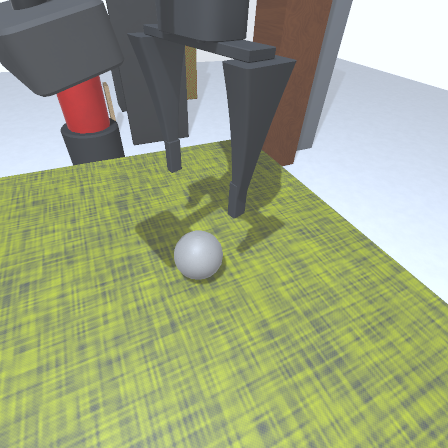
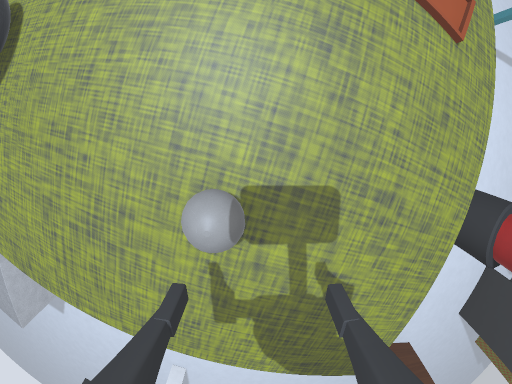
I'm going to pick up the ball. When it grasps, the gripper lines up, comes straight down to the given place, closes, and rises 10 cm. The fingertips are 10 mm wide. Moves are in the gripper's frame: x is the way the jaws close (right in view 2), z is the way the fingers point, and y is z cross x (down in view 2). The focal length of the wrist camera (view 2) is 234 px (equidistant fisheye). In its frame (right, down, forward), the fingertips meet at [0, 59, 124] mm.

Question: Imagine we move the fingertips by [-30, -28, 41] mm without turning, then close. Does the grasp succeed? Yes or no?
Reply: Yes

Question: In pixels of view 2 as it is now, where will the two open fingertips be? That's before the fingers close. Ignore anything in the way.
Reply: [159, 221] and [272, 223]

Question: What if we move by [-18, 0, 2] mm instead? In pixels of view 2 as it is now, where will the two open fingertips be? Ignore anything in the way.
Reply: [160, 287] and [295, 292]

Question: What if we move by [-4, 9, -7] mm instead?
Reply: [180, 310] and [319, 311]

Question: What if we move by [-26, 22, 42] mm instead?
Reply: [174, 279] and [276, 282]

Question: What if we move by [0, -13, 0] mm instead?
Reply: [184, 273] and [329, 273]
